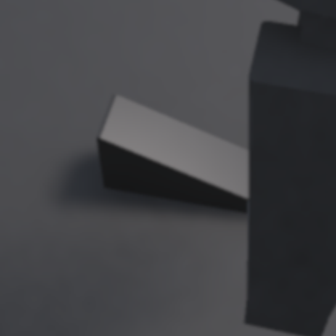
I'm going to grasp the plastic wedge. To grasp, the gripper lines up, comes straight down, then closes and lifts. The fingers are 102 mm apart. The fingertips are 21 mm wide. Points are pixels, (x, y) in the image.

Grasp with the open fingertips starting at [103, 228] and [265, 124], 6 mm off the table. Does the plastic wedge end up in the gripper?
Yes.
